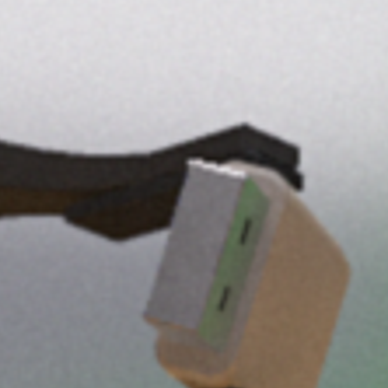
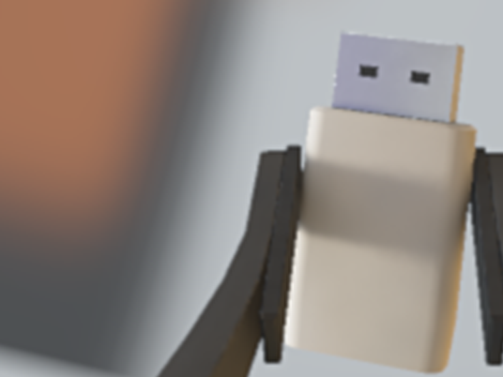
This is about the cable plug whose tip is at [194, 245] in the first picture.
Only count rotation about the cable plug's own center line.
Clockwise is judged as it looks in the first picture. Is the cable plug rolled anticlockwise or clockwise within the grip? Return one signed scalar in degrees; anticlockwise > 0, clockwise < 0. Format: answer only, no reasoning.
-14
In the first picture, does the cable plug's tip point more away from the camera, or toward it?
Toward
